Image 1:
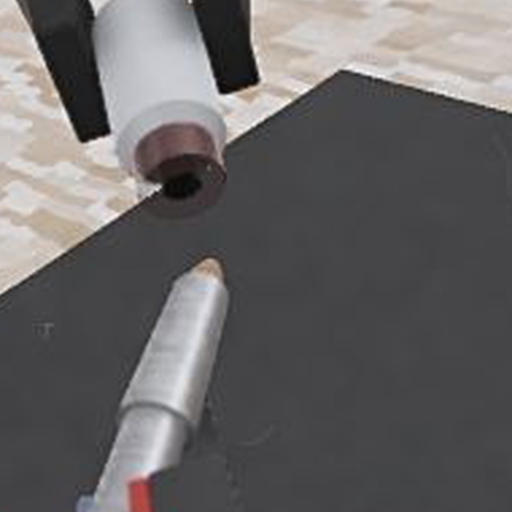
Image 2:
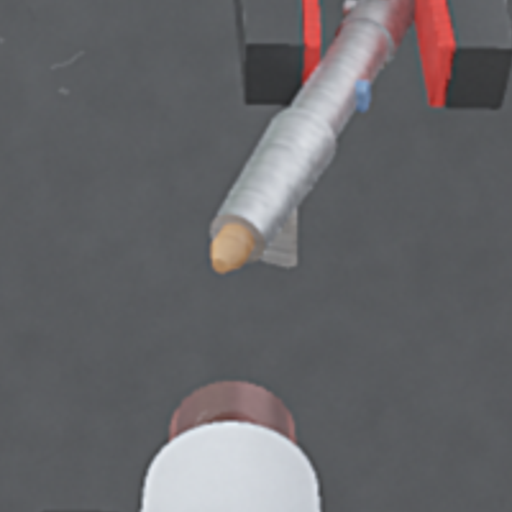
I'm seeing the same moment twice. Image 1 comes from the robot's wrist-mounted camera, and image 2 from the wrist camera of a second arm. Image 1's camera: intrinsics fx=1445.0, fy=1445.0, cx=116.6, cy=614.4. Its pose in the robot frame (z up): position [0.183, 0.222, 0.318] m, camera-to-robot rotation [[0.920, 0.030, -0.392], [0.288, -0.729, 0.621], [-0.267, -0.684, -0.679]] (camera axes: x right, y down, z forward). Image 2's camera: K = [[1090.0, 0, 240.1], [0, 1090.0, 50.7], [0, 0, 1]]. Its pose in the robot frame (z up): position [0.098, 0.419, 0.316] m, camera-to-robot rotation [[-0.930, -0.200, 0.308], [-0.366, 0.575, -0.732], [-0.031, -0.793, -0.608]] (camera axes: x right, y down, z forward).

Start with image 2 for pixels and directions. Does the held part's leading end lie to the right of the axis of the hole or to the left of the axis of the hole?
left
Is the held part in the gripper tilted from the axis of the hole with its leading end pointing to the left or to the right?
left
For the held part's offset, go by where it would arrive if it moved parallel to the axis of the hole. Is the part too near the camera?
Yes
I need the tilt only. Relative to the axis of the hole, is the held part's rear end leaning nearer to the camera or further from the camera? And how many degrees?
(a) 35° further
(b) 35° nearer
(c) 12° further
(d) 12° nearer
d
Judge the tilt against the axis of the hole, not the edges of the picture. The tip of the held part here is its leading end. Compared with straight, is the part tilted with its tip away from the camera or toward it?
It's tilted with its tip away from the camera.
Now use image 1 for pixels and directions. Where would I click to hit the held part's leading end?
[211, 265]
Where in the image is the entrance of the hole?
[182, 187]
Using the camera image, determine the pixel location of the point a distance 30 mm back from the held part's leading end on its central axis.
[140, 472]
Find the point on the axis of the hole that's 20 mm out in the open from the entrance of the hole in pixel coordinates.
[213, 316]
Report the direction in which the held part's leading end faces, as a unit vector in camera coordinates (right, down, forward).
[0.27, -0.81, 0.52]
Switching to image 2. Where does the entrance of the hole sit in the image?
[232, 434]
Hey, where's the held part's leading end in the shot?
[220, 265]
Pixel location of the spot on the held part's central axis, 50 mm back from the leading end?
[367, 39]
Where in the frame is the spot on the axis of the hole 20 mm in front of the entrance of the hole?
[234, 307]
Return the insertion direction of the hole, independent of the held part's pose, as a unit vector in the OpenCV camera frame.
[-0.01, 0.32, -0.95]
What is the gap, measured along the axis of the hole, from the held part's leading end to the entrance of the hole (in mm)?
17.9 mm
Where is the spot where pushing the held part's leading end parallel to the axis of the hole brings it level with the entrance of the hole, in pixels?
[215, 373]
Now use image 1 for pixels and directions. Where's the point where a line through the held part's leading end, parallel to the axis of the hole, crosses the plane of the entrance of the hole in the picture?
[182, 148]
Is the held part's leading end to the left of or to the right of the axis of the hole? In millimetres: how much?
right, 1.1 mm
